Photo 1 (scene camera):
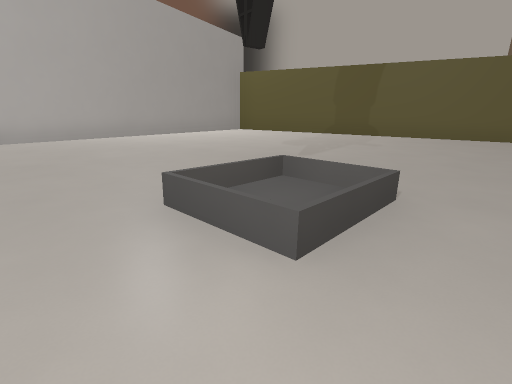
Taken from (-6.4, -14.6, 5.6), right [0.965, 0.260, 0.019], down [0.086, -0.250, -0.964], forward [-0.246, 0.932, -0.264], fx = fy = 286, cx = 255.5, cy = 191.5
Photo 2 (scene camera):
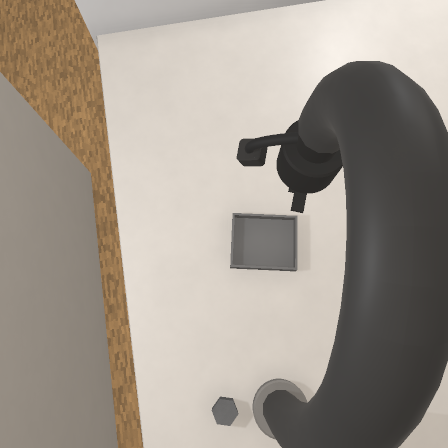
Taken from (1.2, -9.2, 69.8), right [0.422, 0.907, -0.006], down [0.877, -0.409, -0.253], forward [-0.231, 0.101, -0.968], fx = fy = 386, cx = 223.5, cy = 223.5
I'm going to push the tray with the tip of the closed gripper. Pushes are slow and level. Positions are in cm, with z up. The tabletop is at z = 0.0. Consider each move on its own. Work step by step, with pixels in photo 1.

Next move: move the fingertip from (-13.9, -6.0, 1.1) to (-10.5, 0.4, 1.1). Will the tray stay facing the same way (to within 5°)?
Center of mass: (286, 193)
Path: (123, 230) to (253, 194)
The line of the push goes through the center of mass.
That leaves almost no lever to turn it.
Answer: Yes

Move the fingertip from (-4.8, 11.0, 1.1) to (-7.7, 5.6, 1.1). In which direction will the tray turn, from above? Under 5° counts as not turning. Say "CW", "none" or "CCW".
Center of mass: (286, 193)
Path: (350, 169) to (311, 179)
The line of the push goes through the center of mass.
That leaves almost no lever to turn it.
Answer: none

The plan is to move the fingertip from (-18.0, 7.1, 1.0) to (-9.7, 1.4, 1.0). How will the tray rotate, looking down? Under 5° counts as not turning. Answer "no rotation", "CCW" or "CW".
Center of mass: (286, 193)
Path: (189, 168) to (271, 194)
Looking along the push, its line passes 1.8 cm right of the center of mass.
Pushing on the right turns it counterclockwise.
Answer: CCW

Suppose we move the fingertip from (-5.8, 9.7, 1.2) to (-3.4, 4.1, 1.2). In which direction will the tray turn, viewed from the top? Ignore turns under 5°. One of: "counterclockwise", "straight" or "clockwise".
Center of mass: (286, 193)
Path: (338, 170) to (378, 188)
Looking along the push, its line passes 5.6 cm left of the center of mass.
Pushing on the left turns it clockwise.
Answer: clockwise

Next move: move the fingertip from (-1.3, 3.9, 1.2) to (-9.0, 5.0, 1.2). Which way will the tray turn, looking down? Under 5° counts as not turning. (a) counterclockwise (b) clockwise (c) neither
Center of mass: (286, 193)
Path: (417, 191) to (292, 178)
Looking along the push, its line passes 1.8 cm right of the center of mass.
Pushing on the right turns it counterclockwise.
Answer: a
